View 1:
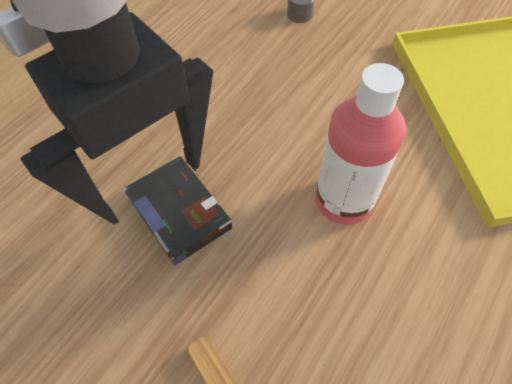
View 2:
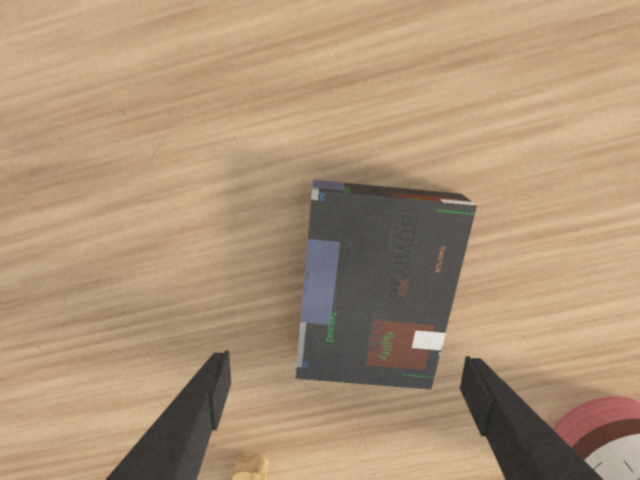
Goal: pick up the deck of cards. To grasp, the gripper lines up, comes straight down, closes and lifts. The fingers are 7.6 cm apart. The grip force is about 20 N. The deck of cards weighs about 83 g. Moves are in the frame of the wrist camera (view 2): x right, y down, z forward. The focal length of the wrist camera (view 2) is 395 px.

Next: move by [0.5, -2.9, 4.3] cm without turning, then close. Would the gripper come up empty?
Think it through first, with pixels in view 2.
Open fingertips: [264, 268] and [438, 272]
Their height above the table: 1.0 cm
Way in: a finger hits the deck of cards at [448, 267].
Answer: Yes

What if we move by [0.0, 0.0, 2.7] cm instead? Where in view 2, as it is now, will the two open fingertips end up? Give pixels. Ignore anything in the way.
[246, 344] and [437, 349]

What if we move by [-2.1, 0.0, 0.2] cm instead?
[168, 365] and [396, 370]

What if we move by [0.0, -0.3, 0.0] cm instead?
[230, 359] and [462, 364]

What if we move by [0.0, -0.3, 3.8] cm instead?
[250, 329] and [429, 333]

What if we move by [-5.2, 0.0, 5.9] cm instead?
[148, 327] and [307, 330]

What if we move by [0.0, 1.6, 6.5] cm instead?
[260, 357] and [414, 361]

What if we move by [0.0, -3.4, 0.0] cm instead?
[230, 263] and [462, 269]
